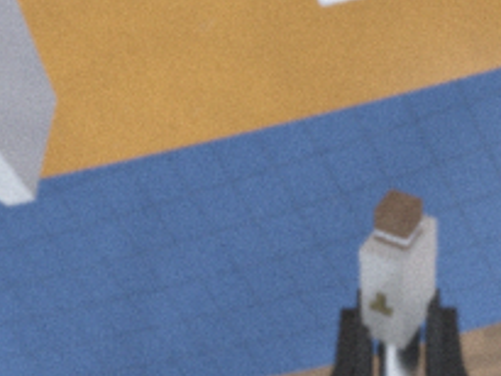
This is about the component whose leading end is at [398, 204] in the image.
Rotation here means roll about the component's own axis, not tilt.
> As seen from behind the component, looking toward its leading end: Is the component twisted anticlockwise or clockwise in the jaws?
anticlockwise
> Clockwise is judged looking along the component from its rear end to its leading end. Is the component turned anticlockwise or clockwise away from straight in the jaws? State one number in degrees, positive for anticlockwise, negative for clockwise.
28
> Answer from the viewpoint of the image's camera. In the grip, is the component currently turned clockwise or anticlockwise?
clockwise
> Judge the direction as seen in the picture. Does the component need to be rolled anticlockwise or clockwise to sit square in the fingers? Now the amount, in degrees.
anticlockwise, 28°
